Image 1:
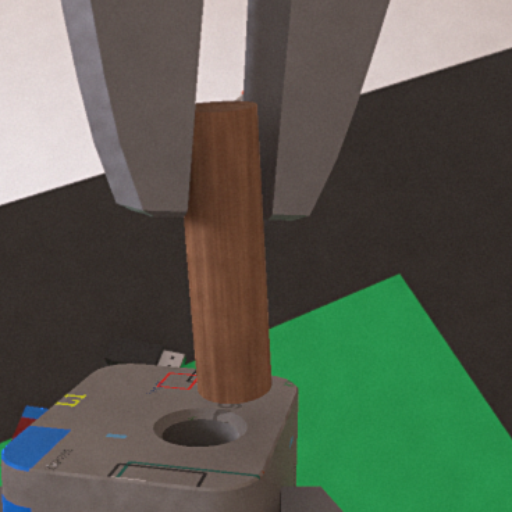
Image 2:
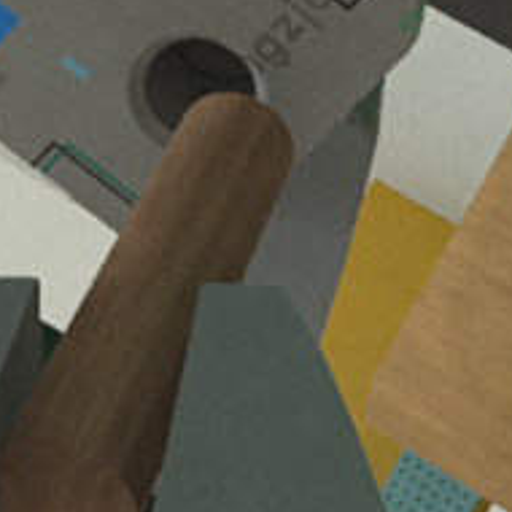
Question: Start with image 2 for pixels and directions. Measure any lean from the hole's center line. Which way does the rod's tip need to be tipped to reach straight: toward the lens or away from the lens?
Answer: Away from the lens, by 6°.
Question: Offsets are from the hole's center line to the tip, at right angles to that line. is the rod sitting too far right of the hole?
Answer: yes
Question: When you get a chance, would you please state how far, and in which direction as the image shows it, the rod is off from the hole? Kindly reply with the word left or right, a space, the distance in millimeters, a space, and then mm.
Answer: right 4.8 mm
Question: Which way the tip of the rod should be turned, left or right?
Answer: It should be turned to the left.
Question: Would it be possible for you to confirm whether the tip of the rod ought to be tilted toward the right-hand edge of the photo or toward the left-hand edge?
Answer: It ought to be tilted toward the left-hand edge.
